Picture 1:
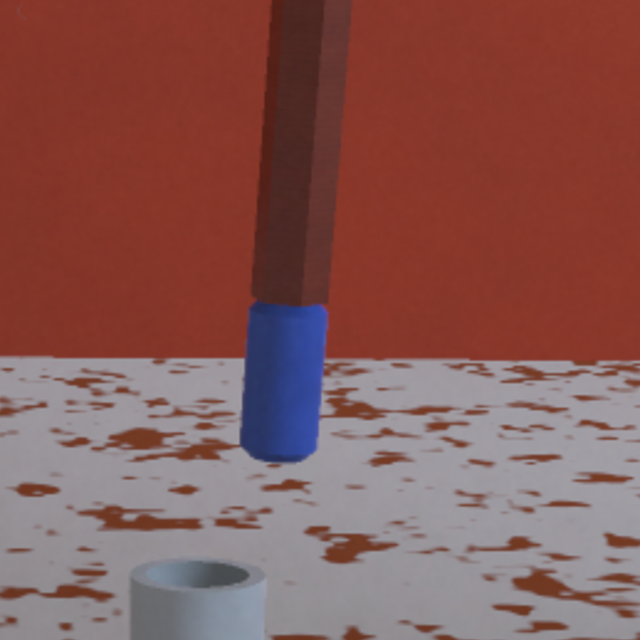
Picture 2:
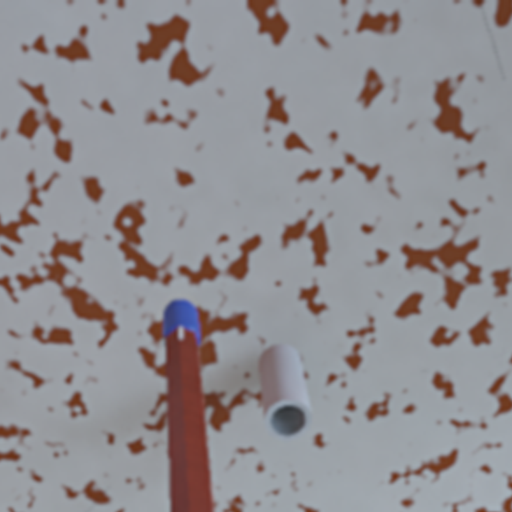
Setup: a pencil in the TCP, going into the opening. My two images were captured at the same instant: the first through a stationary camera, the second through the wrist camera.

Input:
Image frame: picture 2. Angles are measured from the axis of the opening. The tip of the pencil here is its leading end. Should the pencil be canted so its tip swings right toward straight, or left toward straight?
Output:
Right
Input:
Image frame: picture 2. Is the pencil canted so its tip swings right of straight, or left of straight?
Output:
Left
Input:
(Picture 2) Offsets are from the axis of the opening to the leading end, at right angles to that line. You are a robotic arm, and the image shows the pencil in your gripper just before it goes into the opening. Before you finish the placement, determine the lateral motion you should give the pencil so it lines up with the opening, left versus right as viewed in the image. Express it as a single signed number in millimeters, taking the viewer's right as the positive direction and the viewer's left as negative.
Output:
+22 mm
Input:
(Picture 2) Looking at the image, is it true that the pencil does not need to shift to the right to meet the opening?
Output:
No
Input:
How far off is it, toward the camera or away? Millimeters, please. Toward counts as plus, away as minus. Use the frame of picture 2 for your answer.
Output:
+29 mm
